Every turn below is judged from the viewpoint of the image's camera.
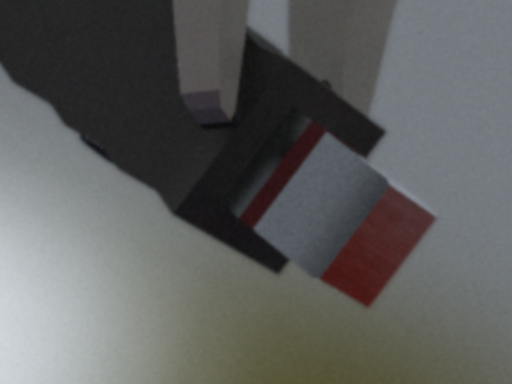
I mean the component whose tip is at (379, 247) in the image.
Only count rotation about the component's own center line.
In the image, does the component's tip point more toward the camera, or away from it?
toward
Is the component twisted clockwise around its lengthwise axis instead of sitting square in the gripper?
no
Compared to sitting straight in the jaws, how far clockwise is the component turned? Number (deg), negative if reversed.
-11
